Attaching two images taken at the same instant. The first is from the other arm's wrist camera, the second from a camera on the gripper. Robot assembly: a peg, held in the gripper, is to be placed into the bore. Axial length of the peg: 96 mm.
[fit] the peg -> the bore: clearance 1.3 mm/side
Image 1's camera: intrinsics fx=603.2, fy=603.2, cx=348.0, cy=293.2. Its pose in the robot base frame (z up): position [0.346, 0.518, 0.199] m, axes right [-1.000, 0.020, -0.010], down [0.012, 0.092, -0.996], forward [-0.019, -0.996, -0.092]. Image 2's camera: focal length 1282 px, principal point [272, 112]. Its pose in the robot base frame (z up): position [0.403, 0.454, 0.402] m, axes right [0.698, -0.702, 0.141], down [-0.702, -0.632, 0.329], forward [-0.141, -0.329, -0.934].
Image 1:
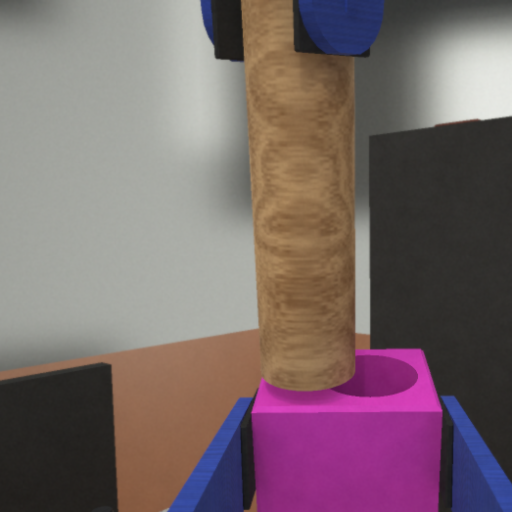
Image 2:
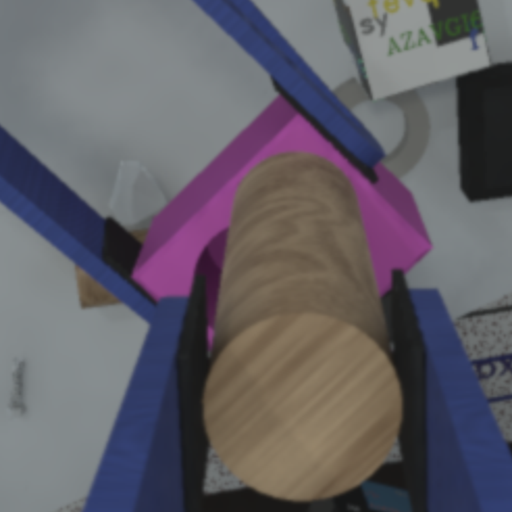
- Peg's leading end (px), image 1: [308, 369]
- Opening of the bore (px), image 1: [368, 374]
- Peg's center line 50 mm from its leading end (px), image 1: [303, 190]
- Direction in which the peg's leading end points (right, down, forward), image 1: [0.01, 0.95, 0.30]
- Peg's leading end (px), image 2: [295, 213]
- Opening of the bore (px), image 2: [260, 284]
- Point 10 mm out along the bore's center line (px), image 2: [259, 300]
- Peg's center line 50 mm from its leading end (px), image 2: [298, 293]
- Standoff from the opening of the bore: 5 mm
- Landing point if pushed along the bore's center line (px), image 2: [295, 207]
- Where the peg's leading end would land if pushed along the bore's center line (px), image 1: [309, 385]

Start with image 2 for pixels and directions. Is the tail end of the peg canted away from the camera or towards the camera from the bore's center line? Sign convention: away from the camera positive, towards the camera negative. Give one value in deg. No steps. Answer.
0

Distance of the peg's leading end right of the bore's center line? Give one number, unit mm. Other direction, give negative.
7

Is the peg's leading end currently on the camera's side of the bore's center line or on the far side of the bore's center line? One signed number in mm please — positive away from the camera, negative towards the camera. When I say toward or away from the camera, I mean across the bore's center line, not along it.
-17

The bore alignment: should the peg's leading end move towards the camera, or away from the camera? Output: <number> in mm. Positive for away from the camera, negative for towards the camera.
17
